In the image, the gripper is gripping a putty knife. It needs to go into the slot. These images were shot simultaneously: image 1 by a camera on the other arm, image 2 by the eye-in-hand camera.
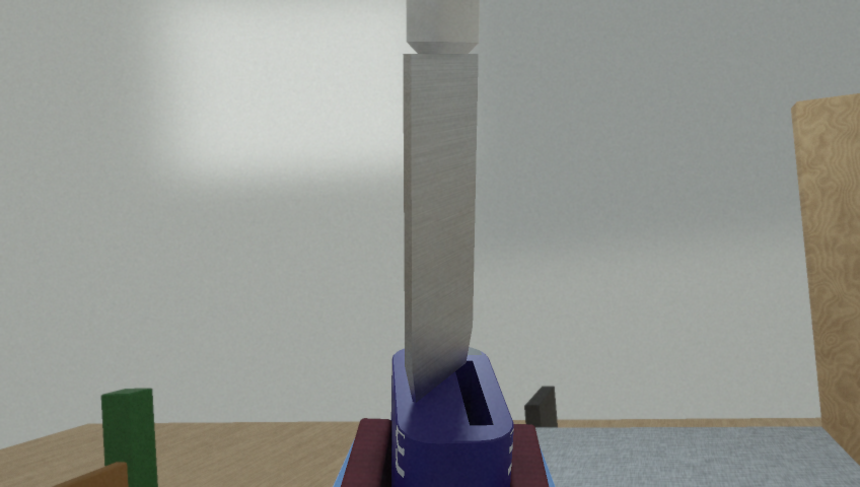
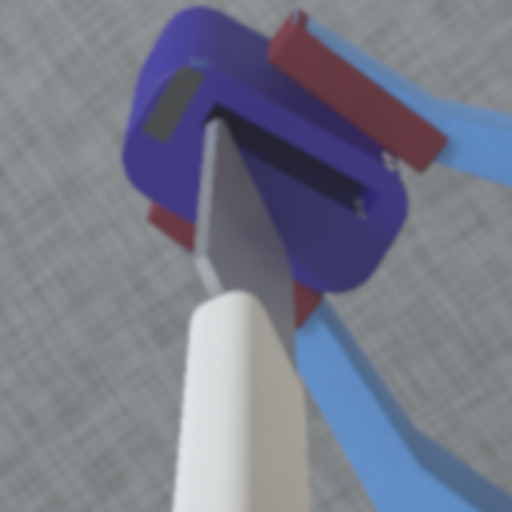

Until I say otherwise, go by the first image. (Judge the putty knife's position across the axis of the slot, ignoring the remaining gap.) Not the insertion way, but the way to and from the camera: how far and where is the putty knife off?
2.7 mm too far from the camera
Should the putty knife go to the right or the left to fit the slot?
It should go to the right.
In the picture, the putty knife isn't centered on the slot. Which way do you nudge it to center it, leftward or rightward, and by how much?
Rightward, 6.3 mm
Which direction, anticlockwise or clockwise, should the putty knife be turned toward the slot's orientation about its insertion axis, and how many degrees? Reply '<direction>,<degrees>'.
anticlockwise,35
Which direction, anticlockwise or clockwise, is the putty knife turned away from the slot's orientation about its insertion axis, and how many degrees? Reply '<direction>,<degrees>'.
clockwise,35
